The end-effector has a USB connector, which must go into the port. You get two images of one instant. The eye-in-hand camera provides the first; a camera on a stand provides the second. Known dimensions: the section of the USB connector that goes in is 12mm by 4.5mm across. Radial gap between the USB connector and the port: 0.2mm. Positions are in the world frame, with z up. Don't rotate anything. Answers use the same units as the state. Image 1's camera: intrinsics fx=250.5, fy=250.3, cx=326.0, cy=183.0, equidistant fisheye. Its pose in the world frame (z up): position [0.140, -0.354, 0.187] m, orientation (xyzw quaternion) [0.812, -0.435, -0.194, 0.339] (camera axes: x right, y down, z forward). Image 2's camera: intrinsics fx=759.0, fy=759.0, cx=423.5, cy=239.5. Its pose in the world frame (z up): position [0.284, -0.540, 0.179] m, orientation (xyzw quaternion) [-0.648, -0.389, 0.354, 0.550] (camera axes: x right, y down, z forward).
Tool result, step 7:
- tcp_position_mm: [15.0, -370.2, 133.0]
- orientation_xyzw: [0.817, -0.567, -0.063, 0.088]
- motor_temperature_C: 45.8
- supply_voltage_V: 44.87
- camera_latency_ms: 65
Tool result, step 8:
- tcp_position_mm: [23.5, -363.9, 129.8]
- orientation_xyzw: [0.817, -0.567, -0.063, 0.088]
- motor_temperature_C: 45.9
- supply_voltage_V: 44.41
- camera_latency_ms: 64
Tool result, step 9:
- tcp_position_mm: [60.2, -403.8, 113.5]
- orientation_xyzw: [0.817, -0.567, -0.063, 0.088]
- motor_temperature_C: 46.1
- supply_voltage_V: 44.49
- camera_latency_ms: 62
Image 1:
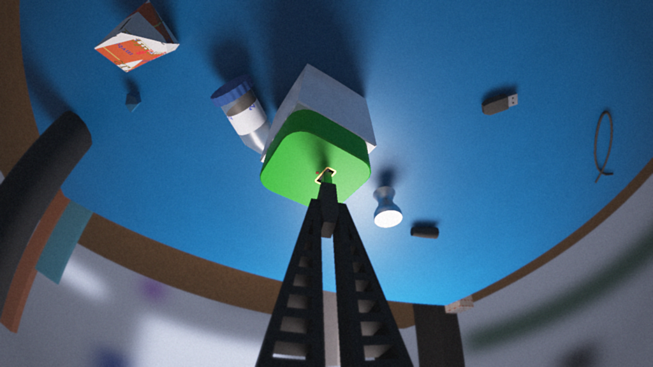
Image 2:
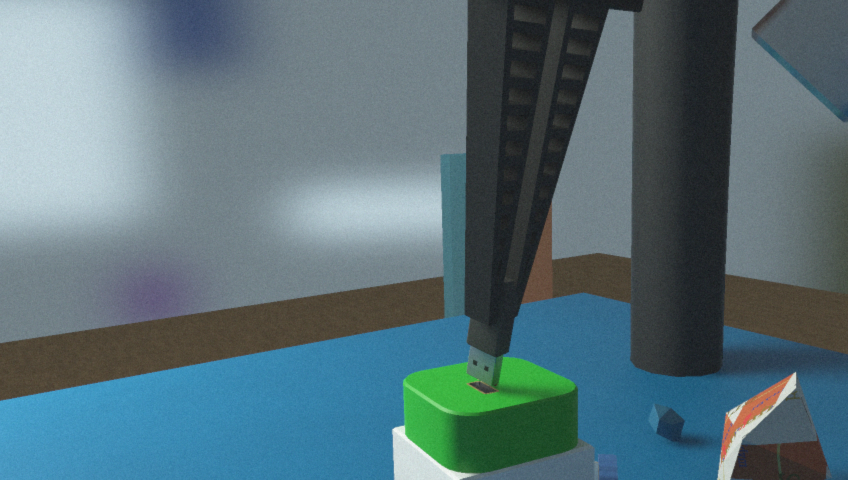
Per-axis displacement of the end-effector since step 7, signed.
[45.2, -33.6, -19.5]
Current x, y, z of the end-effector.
[60.2, -403.8, 113.5]
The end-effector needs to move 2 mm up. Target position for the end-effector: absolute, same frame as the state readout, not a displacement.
[60.2, -403.8, 115.5]
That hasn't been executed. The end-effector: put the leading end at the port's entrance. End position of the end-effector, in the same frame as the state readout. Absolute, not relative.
[60.2, -403.8, 110.1]
